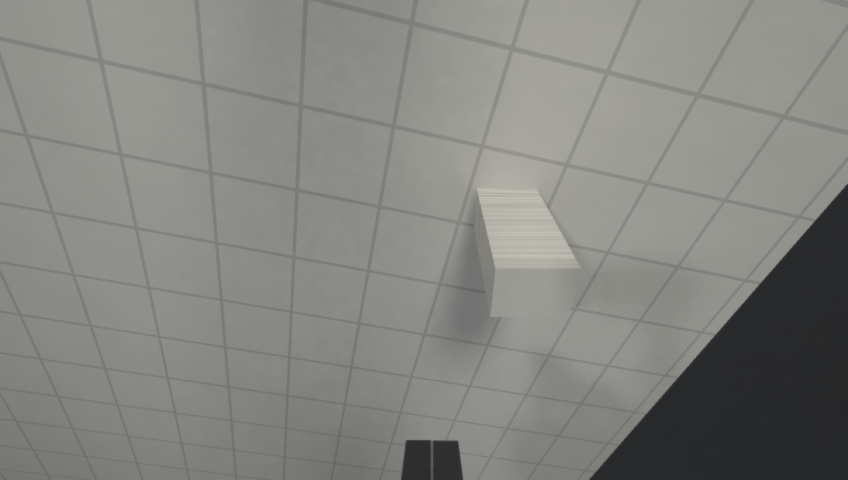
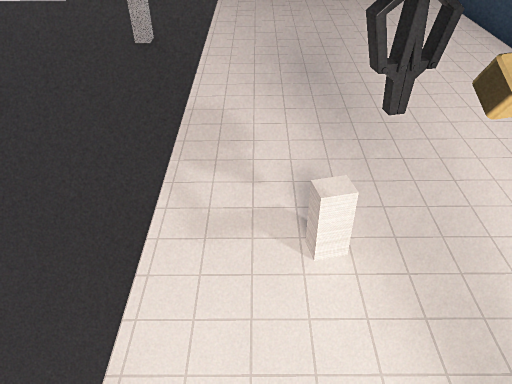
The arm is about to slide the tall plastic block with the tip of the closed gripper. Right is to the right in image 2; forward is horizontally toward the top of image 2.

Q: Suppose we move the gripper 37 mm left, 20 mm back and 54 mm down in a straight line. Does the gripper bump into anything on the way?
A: No
